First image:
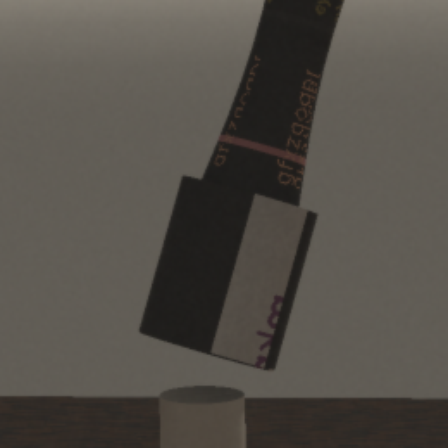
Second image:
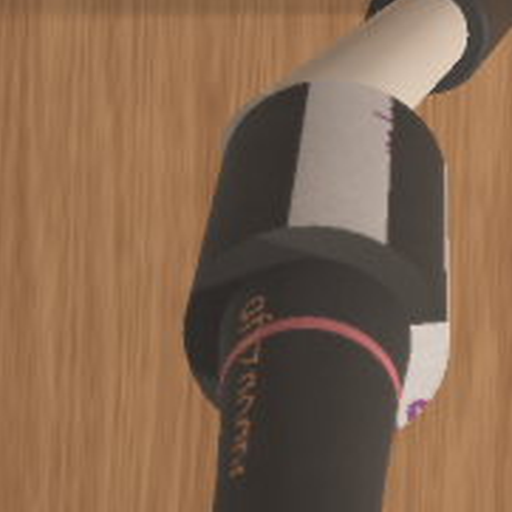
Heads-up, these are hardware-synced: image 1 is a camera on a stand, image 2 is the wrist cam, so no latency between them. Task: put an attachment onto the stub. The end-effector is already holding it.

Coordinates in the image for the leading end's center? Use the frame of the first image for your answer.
x=205, y=351

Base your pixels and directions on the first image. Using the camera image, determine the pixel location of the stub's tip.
x=201, y=394

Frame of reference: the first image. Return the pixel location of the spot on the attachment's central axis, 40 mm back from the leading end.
x=285, y=67

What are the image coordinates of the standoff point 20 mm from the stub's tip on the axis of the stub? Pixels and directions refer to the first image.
x=198, y=245

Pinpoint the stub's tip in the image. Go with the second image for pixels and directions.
x=281, y=157

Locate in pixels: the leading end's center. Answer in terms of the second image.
x=333, y=179

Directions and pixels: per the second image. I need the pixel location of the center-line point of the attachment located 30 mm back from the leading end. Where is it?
x=307, y=416

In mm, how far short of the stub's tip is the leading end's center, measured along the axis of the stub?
4.6 mm

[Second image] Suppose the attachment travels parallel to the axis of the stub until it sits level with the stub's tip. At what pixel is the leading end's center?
x=346, y=166

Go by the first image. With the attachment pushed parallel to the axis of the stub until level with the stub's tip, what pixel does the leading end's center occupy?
x=206, y=385

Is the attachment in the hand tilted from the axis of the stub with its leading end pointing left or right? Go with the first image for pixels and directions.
Left

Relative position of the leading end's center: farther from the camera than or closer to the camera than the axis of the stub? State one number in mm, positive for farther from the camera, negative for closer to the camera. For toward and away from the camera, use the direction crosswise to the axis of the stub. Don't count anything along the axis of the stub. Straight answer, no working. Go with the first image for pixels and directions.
+5.9

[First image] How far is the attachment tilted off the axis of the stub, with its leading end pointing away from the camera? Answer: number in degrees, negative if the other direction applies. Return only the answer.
-9.7

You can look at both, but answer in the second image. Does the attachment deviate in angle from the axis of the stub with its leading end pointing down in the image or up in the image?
Up

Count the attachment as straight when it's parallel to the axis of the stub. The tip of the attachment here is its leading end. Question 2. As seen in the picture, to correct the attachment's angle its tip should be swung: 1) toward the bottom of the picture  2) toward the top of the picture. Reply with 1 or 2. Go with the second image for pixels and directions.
1

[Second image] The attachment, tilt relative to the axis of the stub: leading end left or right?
Left

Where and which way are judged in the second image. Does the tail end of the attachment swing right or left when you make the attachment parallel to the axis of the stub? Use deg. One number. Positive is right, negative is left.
-9.9
